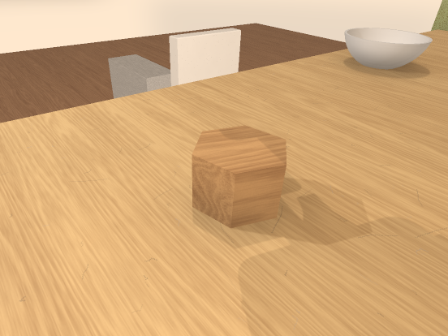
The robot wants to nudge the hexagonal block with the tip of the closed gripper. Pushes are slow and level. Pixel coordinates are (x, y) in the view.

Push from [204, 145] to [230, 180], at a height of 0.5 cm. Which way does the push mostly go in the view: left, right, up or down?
down

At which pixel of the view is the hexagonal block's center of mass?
[238, 173]

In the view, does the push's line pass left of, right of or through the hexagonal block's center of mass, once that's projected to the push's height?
Through it

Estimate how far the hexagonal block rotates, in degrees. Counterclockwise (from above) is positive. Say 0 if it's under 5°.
0
